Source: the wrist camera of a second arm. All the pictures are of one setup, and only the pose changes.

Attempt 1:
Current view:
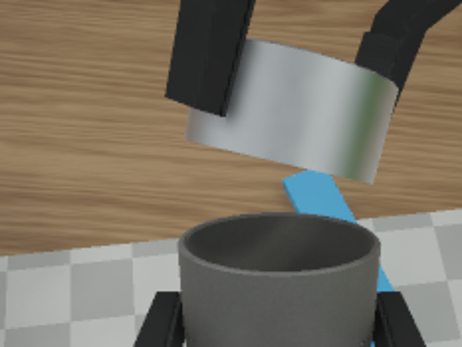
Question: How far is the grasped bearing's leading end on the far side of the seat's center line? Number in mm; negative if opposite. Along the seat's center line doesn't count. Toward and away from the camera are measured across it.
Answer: 0
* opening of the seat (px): (279, 238)
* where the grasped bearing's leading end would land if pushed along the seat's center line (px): (278, 237)

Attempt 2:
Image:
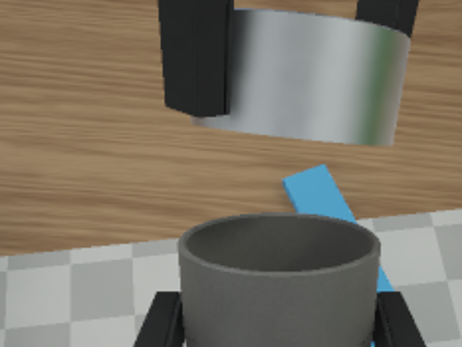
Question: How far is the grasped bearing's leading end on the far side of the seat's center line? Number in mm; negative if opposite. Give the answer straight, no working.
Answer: -3
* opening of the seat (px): (279, 238)
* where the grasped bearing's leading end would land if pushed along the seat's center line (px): (289, 242)
